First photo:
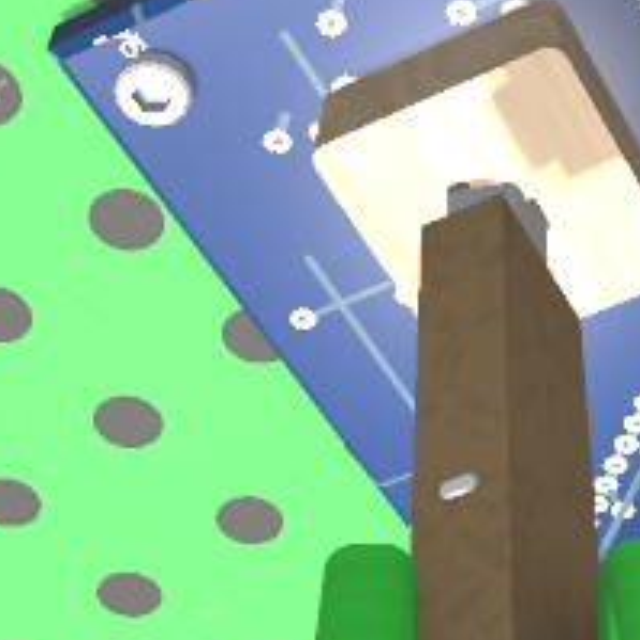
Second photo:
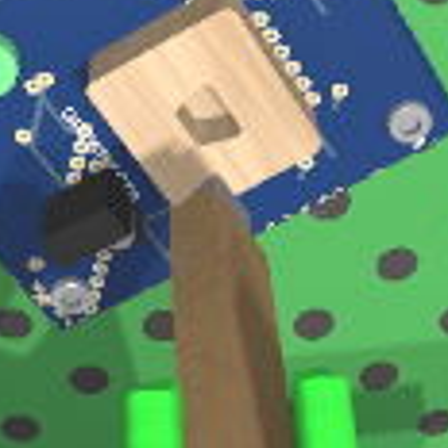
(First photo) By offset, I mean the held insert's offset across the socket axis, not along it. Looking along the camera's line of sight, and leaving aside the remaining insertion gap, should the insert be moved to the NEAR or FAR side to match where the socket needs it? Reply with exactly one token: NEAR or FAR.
FAR

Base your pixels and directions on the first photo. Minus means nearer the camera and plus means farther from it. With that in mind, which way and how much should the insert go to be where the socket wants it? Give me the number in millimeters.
+5.6 mm
